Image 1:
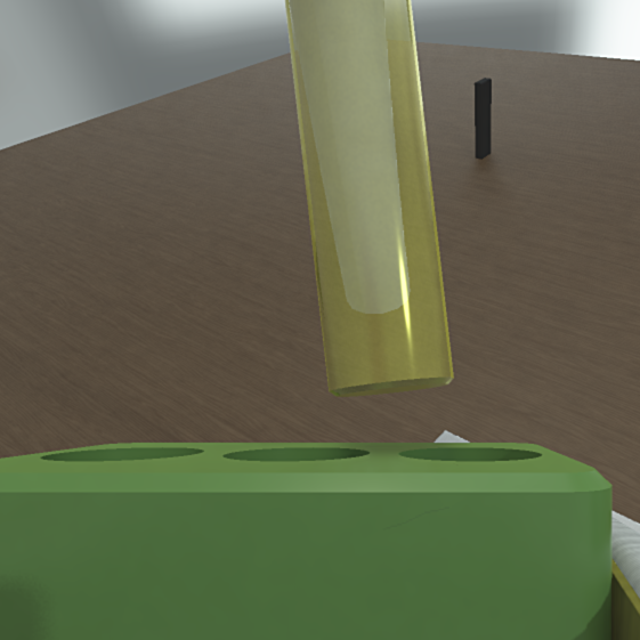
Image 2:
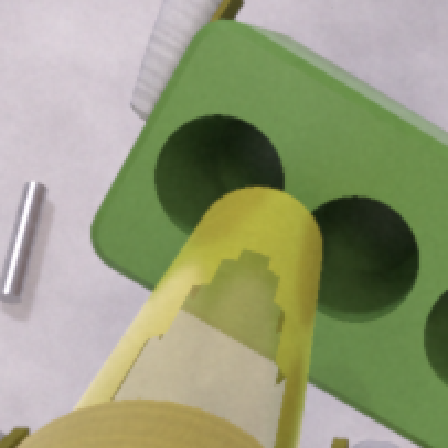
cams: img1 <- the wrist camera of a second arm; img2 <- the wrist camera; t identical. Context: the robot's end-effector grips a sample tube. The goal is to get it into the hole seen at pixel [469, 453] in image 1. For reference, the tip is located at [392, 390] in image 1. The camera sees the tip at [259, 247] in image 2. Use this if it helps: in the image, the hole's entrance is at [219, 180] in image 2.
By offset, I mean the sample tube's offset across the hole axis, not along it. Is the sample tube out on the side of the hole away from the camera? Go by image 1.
Yes
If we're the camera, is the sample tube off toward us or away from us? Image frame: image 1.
away from us
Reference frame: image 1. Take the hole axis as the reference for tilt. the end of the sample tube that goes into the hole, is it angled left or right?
right
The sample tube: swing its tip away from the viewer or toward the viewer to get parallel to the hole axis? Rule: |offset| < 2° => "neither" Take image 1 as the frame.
neither
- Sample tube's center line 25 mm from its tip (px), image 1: [377, 256]
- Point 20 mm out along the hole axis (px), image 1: [469, 339]
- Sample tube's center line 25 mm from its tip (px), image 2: [246, 283]
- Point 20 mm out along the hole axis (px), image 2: [195, 190]
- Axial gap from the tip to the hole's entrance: 0.011 m
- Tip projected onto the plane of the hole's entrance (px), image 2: [269, 238]
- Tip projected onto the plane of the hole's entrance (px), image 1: [392, 451]
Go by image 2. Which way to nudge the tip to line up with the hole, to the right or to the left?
Left
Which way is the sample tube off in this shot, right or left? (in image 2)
It's off to the right.
